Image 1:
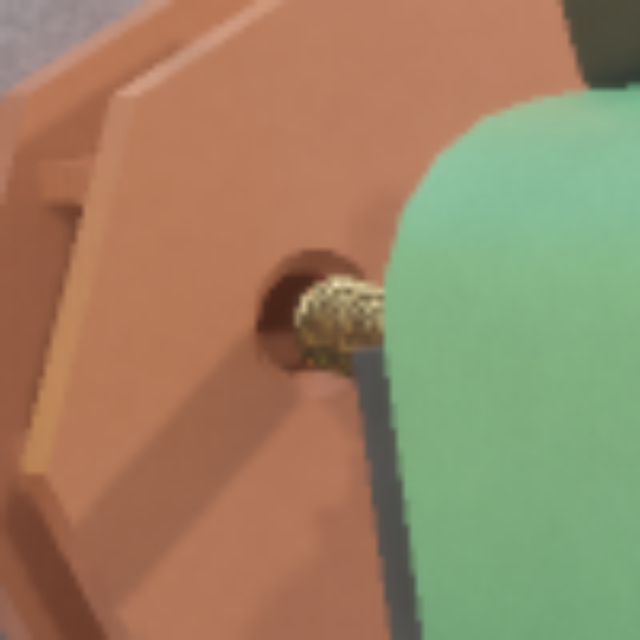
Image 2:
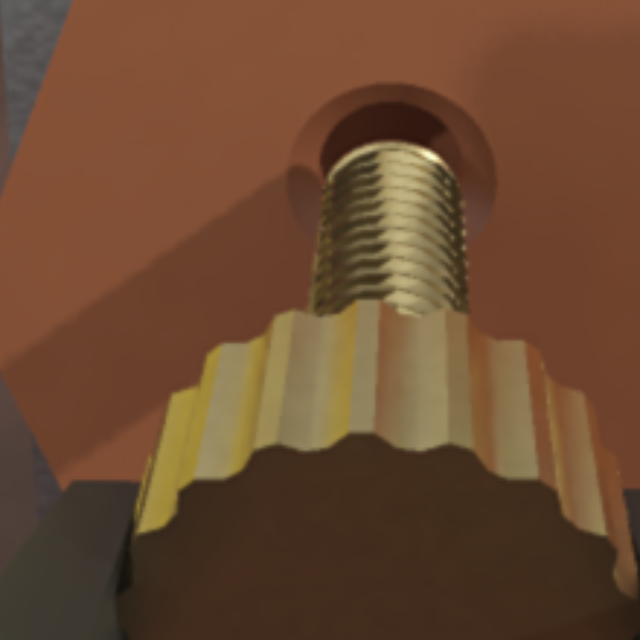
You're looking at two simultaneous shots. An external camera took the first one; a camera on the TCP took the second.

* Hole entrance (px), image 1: (315, 323)
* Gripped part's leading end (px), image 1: (333, 323)
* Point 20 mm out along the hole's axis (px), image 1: (457, 333)
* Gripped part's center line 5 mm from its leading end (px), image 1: (368, 334)
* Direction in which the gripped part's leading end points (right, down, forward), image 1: [-0.73, -0.16, 0.67]
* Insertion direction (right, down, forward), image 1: [-0.74, -0.03, 0.67]
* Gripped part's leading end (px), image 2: (392, 199)
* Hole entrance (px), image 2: (390, 182)
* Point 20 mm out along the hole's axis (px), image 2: (393, 364)
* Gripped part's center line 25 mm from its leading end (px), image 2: (379, 535)
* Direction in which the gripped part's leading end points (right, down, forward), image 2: [0.08, -0.39, 0.92]
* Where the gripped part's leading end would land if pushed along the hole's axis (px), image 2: (391, 180)
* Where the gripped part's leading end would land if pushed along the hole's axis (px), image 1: (315, 322)
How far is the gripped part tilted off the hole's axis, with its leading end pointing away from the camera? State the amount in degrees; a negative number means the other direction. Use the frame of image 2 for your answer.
-7
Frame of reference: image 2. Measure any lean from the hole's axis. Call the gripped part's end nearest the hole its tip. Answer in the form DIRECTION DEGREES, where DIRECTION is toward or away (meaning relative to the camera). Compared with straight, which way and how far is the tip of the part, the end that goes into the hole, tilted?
toward 7
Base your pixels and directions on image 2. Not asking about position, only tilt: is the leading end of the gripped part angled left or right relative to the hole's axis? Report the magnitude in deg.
Right, 1 deg
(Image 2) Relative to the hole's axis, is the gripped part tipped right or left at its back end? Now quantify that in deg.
Left, 1 deg
